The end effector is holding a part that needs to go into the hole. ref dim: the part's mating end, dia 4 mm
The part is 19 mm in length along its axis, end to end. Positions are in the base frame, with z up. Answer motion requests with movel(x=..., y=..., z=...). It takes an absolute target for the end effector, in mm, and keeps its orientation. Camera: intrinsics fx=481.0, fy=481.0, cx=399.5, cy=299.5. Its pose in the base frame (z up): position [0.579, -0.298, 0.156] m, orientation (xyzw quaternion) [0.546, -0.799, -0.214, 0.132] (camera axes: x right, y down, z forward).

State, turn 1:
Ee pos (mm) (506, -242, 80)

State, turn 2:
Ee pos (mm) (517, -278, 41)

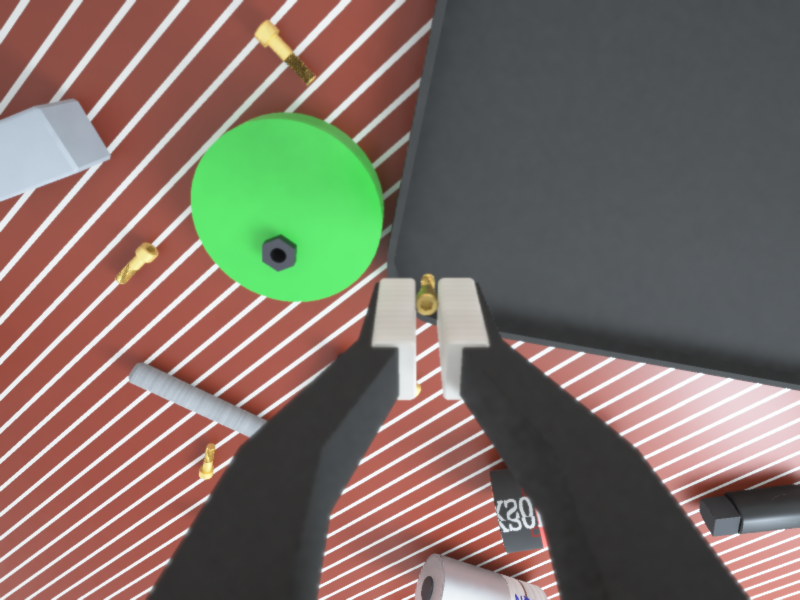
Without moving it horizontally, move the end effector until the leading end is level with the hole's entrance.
movel(x=517, y=-278, z=30)

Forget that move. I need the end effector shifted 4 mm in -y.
movel(x=517, y=-282, z=41)
